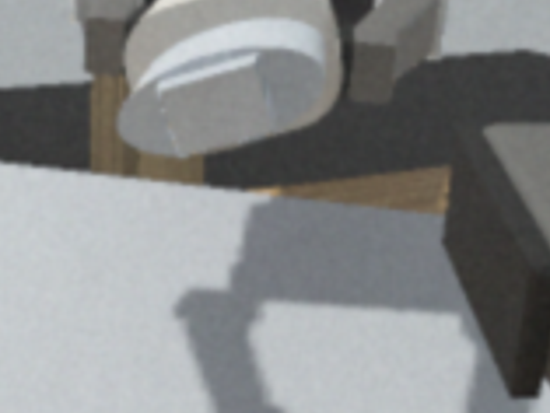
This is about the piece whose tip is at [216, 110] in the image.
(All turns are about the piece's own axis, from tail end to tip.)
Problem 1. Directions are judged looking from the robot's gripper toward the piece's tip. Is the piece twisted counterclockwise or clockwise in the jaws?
clockwise

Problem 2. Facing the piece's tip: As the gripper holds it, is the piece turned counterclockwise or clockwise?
counterclockwise
